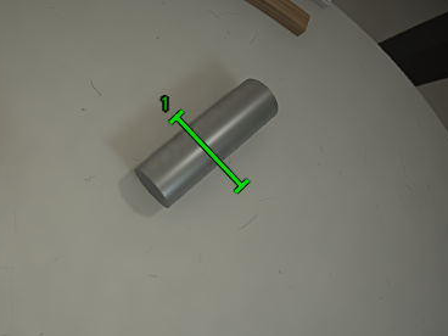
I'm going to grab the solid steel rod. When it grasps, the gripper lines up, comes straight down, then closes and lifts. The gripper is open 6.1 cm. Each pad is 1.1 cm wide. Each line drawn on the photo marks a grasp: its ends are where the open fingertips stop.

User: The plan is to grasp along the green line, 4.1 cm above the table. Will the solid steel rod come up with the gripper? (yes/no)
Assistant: no
